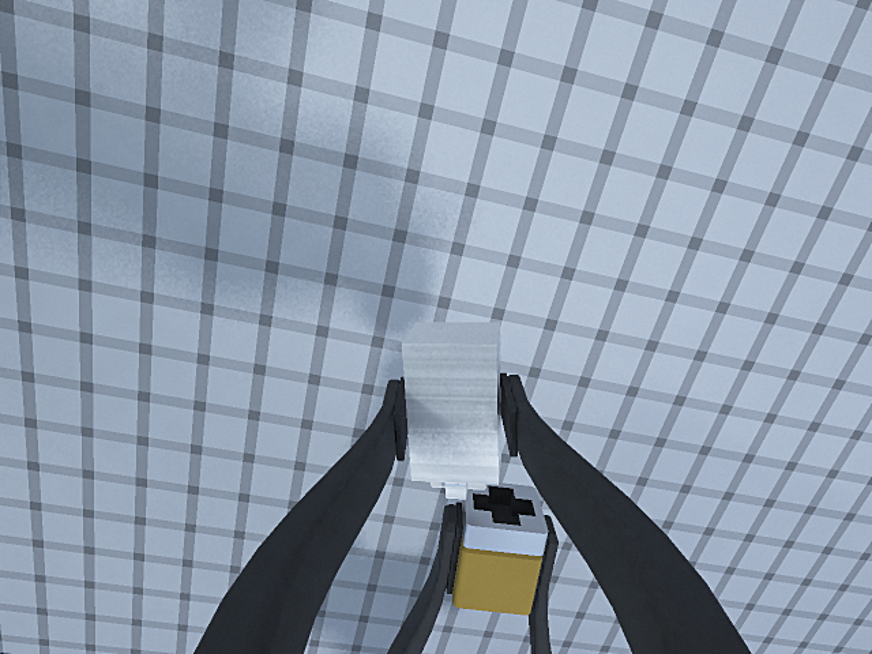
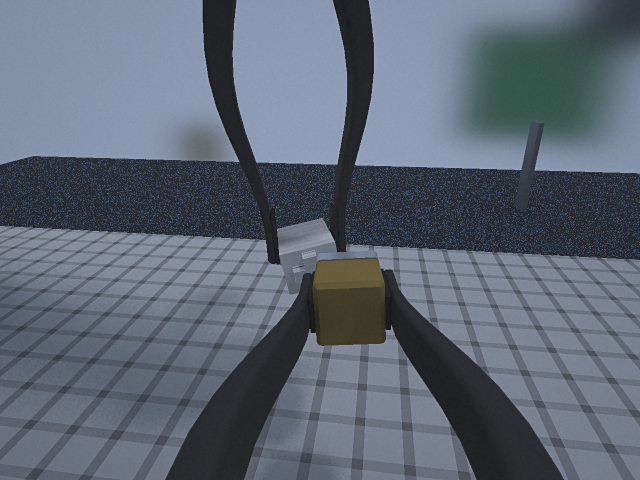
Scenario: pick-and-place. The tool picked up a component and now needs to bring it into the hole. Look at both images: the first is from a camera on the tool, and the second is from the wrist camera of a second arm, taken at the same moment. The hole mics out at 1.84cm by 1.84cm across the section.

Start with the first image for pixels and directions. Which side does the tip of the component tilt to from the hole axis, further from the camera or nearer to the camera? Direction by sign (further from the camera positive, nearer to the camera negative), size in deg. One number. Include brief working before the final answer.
Tip at (459, 483)
30 mm back along its center line: (455, 389)
If it were straight, that would be at (474, 390)
The difference has a component of 1.5 px nearer to the camera
At about 1.41 px/mm, that's 1.5 / 1.41 = 1.1 mm
Its tail end leans asin(1.1 / 30) = 2° that way, so its tip points further from the camera
Answer: 2
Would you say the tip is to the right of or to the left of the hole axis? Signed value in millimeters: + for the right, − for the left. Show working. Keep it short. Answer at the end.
Tip at (459, 483), hole at (503, 504)
Gap along the axis ≈ 5.8 mm
Pushed straight in, it lands at (456, 500)
Its miss has a component of 46.8 px to the left
Scale that way ≈ 3.37 px/mm
Offset = 46.8 / 3.37 = 13.9 mm
Answer: -13.9
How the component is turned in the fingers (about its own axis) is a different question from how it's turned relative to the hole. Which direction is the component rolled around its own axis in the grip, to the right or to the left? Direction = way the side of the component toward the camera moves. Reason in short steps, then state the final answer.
Across its tip, its midline runs from (433, 482) to (485, 484)
Square in the fingers, that would run from (433, 484) to (485, 482)
So it's rolled about 8° to the left
Answer: Left
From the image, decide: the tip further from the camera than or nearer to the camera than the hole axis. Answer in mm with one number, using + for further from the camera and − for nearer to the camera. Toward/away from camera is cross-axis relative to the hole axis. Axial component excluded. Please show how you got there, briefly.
The first image: tip at (459, 483), hole at (503, 504)
The second image: tip at (313, 274), hole at (348, 279)
Let g be the gap along the axis, d the offset away from the first image's camera, and s the offset to the right in the first image
s ≈ -13.9 mm
In the first image it looks 2.9 mm out along the axis: 0.83 g + 0.55 d + 0.03 s = 2.9
In the second image it looks 2.7 mm out along the axis: 0.4 g - 0.9 d + 0.15 s = 2.7
Solving: g = 5.8 mm, d = -2.7 mm
Answer: -2.7
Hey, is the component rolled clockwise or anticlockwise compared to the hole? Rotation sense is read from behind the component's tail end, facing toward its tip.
Clockwise
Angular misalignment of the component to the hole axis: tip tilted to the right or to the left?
Right
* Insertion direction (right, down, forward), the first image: [-0.13, 0.95, 0.28]
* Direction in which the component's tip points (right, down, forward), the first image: [0.04, 0.96, 0.29]
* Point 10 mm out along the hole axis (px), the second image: (347, 269)
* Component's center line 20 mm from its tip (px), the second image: (308, 257)
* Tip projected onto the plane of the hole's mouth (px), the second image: (312, 279)
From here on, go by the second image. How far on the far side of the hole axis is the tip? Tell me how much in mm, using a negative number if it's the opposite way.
1.2
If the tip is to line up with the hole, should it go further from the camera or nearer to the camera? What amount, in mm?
1.2 mm nearer
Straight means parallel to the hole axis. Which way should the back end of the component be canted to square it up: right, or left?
It should be canted right.
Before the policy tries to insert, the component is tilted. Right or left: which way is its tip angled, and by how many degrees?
Right, 10 degrees
